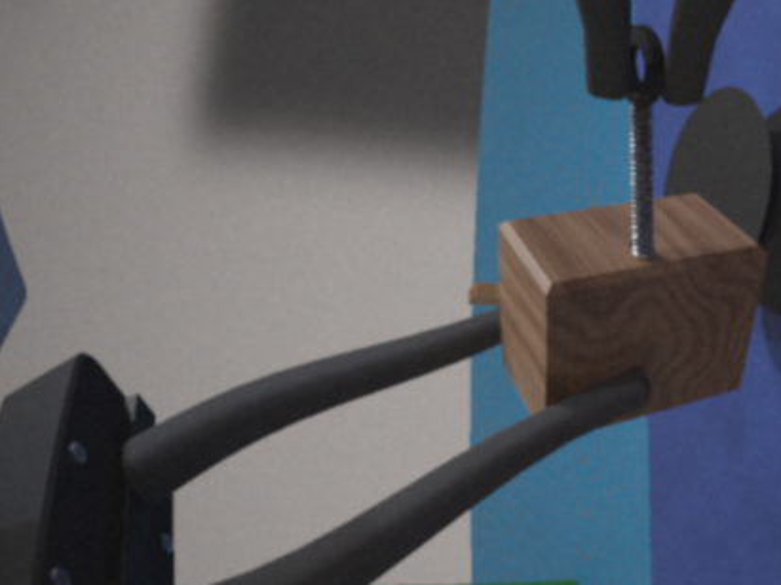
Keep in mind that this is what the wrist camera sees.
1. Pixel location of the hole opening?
(643, 245)
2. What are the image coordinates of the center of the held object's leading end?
(643, 253)
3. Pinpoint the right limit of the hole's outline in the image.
(658, 246)
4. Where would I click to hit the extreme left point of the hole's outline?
(629, 243)
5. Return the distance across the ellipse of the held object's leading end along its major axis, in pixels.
22 px
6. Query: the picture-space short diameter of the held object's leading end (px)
8 px
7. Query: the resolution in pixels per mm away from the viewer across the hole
2.7
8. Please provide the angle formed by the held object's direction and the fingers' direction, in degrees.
48°
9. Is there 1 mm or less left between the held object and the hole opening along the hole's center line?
yes
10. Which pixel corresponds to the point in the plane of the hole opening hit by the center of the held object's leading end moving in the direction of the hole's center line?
(643, 255)
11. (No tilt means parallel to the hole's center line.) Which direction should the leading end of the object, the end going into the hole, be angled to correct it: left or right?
left
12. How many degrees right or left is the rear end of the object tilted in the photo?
6° left.
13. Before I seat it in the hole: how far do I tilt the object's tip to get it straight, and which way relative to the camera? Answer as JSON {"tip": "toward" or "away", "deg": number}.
{"tip": "away", "deg": 7}
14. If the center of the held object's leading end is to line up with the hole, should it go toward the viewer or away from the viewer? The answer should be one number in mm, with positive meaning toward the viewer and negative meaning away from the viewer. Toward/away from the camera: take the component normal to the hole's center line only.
-4
